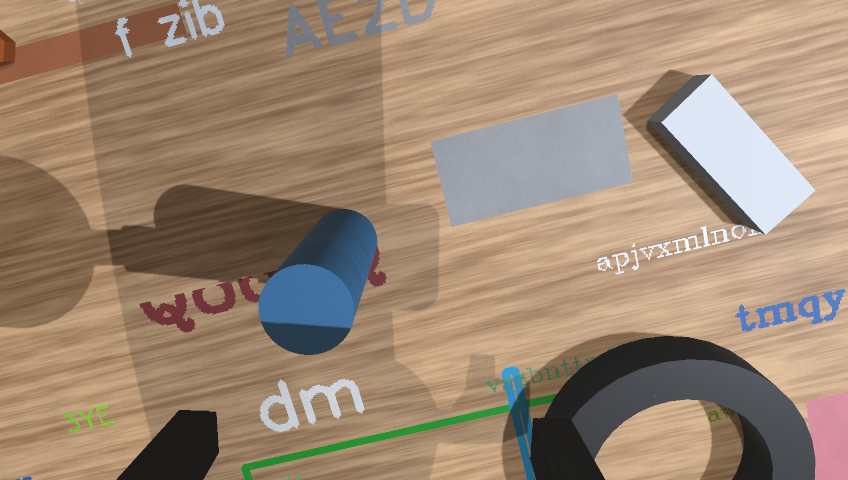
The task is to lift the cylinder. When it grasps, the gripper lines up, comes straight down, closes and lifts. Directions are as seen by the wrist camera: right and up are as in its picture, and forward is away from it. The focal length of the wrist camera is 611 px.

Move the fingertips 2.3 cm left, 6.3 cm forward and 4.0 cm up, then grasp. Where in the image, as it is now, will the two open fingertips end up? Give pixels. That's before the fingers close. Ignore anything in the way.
(212, 260) and (433, 264)

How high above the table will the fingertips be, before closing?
4.2 cm

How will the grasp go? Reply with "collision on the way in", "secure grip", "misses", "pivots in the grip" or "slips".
secure grip
